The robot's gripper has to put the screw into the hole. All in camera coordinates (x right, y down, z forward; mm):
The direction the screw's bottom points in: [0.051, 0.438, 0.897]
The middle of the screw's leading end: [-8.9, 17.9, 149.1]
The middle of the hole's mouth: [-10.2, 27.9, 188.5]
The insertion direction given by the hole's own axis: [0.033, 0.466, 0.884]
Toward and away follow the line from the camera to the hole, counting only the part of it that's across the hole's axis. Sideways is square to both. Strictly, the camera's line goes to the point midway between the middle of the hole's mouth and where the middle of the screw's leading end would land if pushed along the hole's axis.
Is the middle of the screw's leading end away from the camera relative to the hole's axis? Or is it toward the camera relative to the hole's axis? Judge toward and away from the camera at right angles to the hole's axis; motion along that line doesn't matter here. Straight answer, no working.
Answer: Toward

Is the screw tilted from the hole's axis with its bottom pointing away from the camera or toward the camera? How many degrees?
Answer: Away, 1 deg

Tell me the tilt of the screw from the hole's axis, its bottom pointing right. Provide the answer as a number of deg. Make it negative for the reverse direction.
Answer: +1
